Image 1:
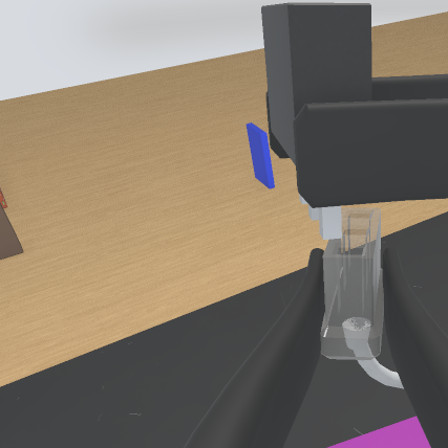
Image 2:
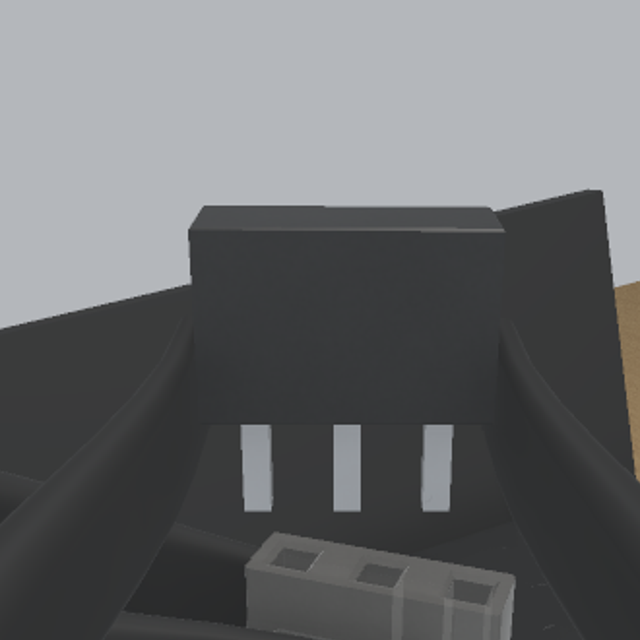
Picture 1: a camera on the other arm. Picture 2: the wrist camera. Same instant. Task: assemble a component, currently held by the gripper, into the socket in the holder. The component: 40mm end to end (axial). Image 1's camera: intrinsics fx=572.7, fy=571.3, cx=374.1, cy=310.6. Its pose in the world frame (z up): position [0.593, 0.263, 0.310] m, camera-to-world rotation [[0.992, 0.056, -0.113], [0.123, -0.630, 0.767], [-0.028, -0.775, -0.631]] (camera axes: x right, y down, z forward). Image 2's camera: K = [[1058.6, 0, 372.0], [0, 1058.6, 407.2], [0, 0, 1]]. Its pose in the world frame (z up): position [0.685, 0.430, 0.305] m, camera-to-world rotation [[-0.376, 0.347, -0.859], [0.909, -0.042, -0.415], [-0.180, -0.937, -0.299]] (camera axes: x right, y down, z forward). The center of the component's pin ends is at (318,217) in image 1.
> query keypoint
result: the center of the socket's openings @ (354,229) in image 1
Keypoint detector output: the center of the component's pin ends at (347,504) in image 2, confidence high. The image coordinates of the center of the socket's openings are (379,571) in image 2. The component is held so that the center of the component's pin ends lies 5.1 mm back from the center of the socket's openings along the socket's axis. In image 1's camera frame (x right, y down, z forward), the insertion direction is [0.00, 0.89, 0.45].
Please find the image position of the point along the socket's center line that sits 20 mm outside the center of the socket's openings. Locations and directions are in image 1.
(353,138)
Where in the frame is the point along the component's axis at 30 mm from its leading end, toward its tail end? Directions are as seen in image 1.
(311,62)
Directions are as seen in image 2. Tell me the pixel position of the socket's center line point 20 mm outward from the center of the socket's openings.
(382,430)
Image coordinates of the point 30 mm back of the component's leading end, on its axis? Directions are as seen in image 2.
(347,292)
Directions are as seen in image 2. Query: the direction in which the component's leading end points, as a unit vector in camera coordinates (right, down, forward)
[-0.01, 0.93, 0.38]
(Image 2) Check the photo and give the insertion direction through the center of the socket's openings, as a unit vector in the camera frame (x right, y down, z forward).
[-0.02, 0.92, 0.38]
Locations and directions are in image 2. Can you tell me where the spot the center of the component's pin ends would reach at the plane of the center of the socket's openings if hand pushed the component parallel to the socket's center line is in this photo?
(346,537)
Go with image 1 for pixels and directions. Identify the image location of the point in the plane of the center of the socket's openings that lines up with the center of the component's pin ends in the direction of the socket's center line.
(319,240)
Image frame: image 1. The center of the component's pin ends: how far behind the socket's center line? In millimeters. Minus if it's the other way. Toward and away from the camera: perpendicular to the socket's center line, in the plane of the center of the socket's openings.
-6.1
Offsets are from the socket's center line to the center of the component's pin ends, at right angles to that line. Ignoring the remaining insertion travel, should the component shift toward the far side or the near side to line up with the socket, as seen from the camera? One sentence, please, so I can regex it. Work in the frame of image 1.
It should shift toward the far side.
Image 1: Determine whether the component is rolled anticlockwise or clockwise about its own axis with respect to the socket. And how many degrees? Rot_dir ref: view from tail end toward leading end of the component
Anticlockwise, 19.1 degrees
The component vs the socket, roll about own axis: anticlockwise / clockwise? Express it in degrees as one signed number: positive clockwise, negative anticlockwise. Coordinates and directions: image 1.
-19.1
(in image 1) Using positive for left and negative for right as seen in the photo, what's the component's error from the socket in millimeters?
+7.8 mm
